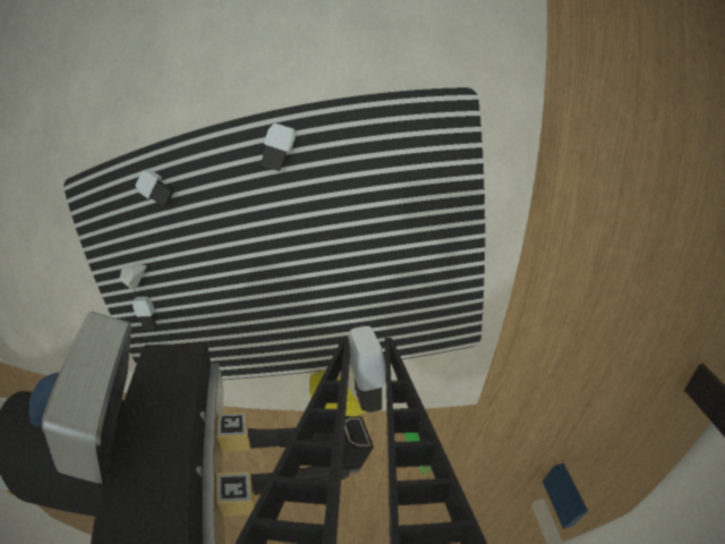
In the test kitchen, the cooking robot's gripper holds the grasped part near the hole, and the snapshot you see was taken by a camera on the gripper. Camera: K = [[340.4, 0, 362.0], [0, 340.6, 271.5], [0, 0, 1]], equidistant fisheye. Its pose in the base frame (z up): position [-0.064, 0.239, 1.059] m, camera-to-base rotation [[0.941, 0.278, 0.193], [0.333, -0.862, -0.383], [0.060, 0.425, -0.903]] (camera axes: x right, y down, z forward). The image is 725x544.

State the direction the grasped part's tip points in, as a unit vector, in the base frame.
[0.36, -0.93, -0.03]

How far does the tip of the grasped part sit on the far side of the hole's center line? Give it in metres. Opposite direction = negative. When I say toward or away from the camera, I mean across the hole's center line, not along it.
-0.001

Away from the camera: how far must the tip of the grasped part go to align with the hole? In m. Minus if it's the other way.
0.001

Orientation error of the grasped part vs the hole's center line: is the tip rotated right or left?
right

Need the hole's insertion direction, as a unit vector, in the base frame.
[0.00, -1.00, 0.06]

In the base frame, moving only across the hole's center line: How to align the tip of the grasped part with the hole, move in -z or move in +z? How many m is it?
0.001 m -z

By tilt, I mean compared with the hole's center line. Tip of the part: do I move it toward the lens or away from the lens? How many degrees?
Toward the lens, 13°
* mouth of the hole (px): (355, 431)
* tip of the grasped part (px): (367, 399)
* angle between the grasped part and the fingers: 90°
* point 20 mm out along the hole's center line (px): (369, 405)

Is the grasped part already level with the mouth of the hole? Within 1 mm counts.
no
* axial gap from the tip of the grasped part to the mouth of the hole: 0.024 m
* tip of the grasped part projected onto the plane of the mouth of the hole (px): (351, 431)
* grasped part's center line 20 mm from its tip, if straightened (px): (383, 366)
